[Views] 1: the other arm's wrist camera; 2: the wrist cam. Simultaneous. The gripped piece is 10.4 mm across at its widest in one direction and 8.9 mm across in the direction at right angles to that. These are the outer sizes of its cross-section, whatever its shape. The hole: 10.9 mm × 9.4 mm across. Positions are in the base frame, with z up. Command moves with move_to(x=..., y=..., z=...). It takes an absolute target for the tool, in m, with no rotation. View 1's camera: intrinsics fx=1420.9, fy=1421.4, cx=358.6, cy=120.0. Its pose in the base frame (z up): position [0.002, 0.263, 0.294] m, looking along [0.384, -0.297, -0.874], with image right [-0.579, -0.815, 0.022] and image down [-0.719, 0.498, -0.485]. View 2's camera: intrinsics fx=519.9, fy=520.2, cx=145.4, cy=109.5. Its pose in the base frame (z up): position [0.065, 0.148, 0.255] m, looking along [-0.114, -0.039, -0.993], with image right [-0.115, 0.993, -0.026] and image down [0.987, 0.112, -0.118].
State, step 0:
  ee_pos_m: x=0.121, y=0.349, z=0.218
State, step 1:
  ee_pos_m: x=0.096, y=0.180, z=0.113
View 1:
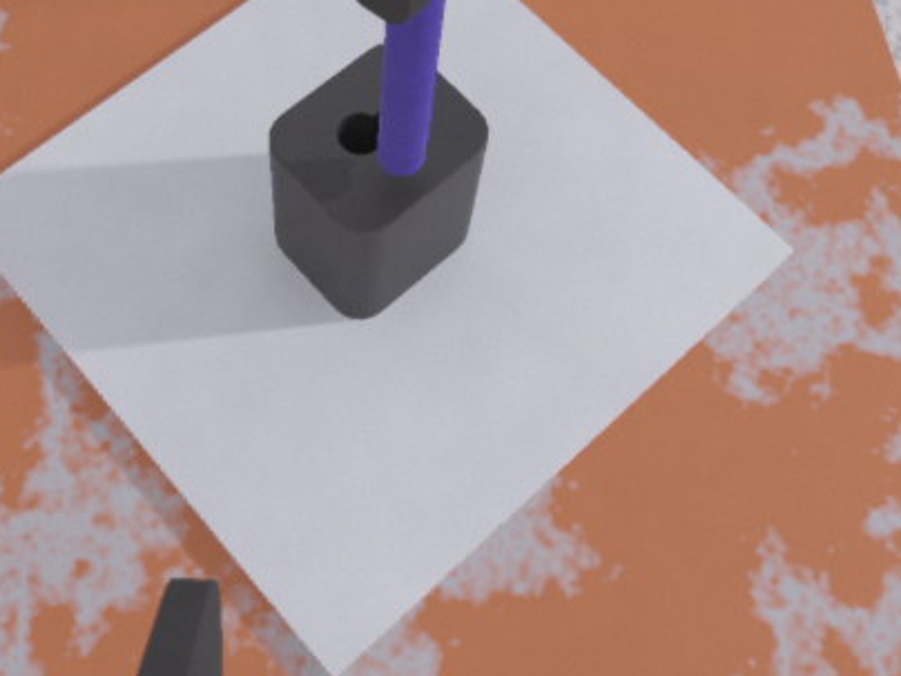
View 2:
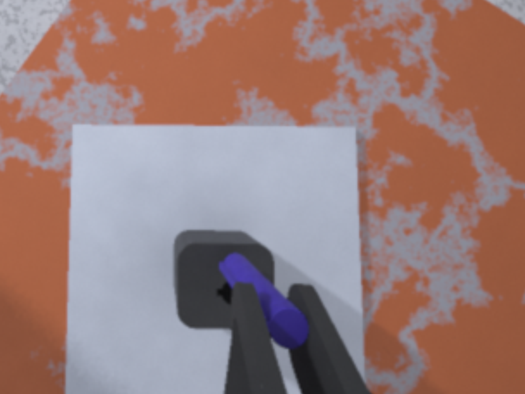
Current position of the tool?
x=0.096, y=0.180, z=0.113
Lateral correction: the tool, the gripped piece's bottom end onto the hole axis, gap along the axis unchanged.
move_to(x=0.107, y=0.181, z=0.113)
